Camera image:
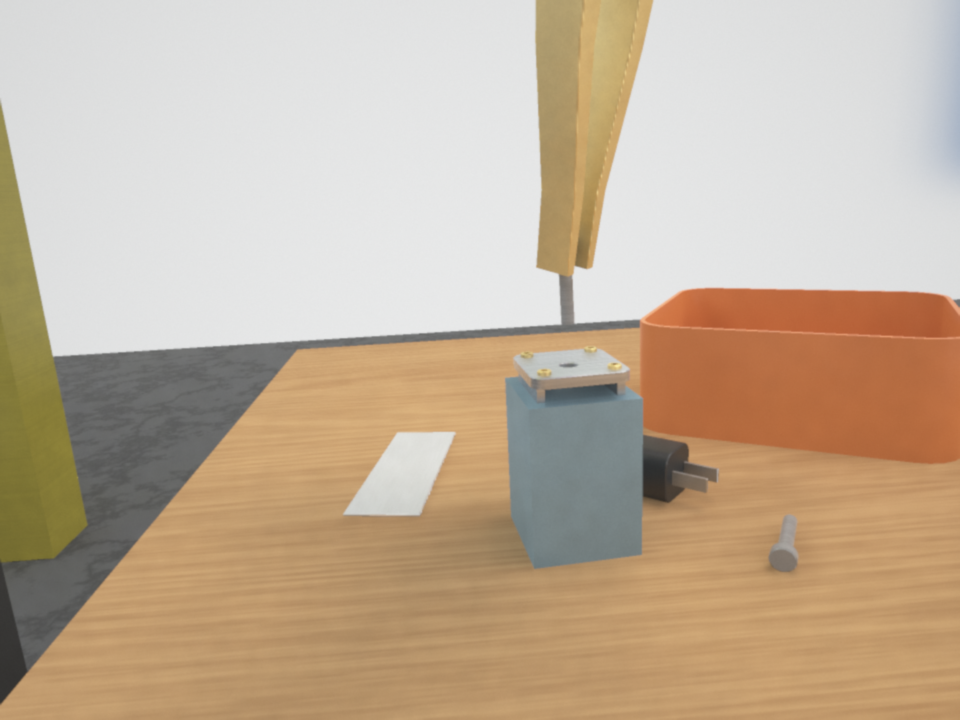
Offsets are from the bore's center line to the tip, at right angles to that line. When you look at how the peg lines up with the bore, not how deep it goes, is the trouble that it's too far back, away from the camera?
Yes

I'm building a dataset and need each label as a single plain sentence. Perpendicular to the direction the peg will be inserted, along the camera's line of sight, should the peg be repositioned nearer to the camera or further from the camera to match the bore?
It should be repositioned nearer to the camera.
